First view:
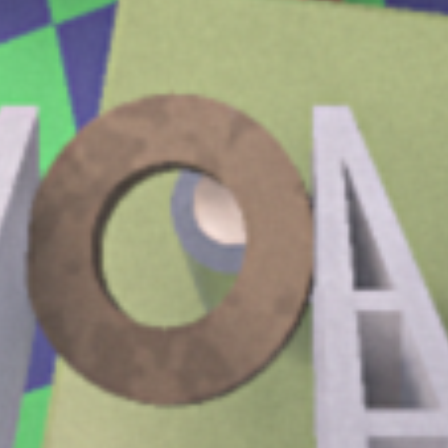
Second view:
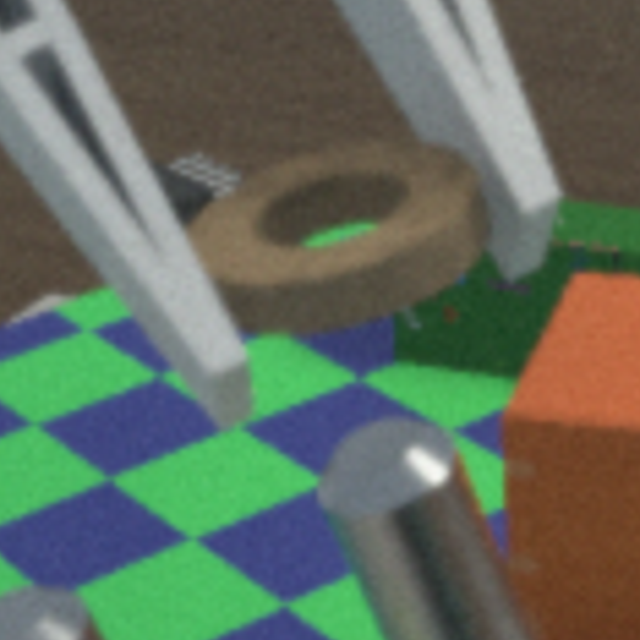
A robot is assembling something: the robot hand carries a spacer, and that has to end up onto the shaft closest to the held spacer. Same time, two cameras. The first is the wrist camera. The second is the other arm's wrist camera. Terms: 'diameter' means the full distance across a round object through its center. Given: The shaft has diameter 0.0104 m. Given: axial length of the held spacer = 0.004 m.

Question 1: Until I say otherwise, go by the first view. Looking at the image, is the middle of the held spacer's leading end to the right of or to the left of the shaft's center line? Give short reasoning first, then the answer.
Leading end at (177, 249), shaft at (234, 201)
Gap along the axis ≈ 11.3 mm
Pushed straight on, it lands at (184, 268)
Its miss has a component of 48.4 px left
Scale that way ≈ 12.55 px/mm
Offset = 48.4 / 12.55 = 3.9 mm
Answer: Left
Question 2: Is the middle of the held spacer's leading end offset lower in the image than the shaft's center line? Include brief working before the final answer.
Leading end at (177, 249), shaft at (234, 201)
Gap along the axis ≈ 11.3 mm
Pushed straight on, it lands at (184, 268)
Its miss has a component of 67.2 px toward the bottom of the picture
Scale that way ≈ 13.23 px/mm
Offset = 67.2 / 13.23 = 5.1 mm
Answer: Yes
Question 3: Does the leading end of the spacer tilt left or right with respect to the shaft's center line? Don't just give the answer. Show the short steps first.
Leading end at (177, 249)
10 mm back along its center line: (153, 231)
If it were straight, that would be at (169, 230)
The difference has a component of 16.6 px left
At about 14.78 px/mm, that's 16.6 / 14.78 = 1.1 mm
Its tail end leans asin(1.1 / 10) = 6° that way, so its leading end points right
Answer: Right
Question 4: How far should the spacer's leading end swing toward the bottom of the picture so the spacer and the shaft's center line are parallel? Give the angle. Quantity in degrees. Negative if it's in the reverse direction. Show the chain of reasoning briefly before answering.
Leading end at (177, 249)
10 mm back along its center line: (153, 231)
If it were straight, that would be at (169, 230)
The difference has a component of 0.6 px toward the bottom of the picture
At about 15.56 px/mm, that's 0.6 / 15.56 = 0.0 mm
Its tail end leans asin(0.0 / 10) = 0° that way
Answer: 0
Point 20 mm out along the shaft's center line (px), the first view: (228, 156)
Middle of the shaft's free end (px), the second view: (376, 446)
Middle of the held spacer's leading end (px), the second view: (345, 261)
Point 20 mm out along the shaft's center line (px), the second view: (273, 203)
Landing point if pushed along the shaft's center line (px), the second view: (399, 392)
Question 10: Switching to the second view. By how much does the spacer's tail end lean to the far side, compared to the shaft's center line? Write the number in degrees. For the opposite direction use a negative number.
1
